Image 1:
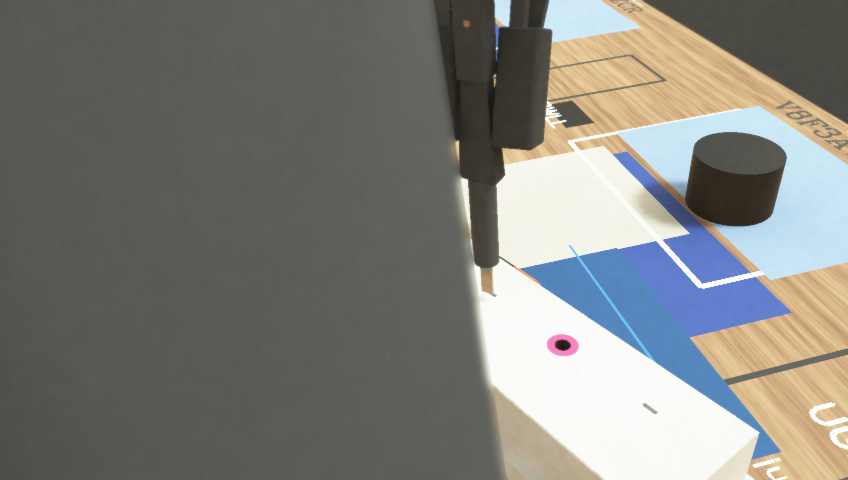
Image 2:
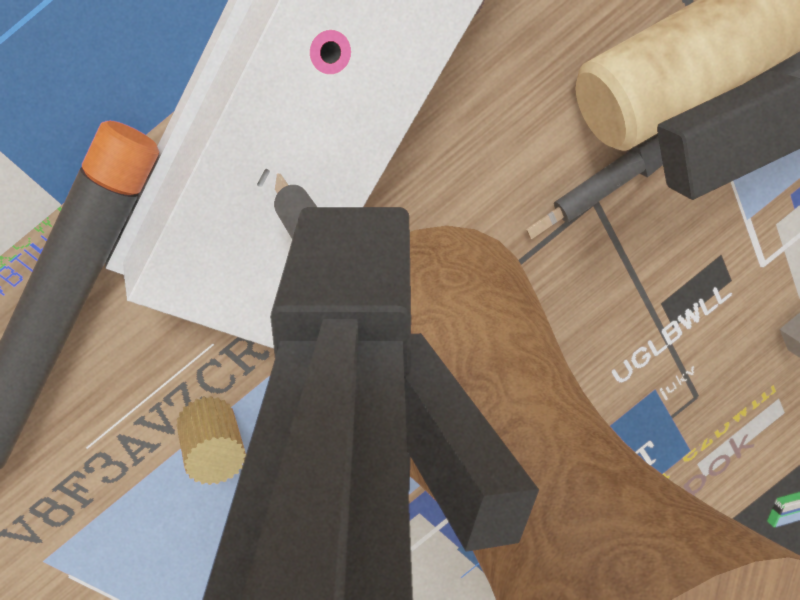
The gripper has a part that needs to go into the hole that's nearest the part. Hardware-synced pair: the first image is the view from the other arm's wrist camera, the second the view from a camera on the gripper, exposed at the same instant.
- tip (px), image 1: [487, 292]
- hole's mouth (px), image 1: [491, 293]
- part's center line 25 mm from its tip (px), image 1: [484, 223]
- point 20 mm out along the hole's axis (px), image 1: [490, 239]
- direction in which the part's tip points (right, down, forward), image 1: [0.09, 0.81, 0.59]
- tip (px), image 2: [277, 181]
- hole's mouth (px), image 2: [263, 177]
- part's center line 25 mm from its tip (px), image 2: [309, 229]
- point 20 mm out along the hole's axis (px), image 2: [284, 212]
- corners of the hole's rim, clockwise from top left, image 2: [265, 167], [270, 170], [261, 187], [256, 185]
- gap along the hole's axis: 2.4 mm
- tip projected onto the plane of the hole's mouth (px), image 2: [275, 177]
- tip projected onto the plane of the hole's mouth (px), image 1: [487, 298]

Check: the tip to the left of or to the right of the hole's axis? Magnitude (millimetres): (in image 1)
1.1 mm left

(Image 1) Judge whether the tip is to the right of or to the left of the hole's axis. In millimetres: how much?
1.1 mm left

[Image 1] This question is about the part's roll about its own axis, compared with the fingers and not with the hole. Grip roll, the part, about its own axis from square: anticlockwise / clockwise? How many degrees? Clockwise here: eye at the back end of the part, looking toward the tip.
13° clockwise

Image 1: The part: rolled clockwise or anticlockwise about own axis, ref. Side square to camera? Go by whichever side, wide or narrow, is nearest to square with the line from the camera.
clockwise

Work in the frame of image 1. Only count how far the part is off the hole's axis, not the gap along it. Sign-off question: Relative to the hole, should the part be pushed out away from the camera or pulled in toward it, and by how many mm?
Out away from the camera, 2.3 mm

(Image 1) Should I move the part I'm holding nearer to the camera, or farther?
I should move it farther.

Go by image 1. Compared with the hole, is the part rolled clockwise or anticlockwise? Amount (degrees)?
21° anticlockwise

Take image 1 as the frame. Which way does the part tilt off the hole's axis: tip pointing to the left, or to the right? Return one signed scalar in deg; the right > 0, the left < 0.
+1

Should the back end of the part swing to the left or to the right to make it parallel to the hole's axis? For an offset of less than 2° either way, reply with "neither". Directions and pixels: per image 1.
neither
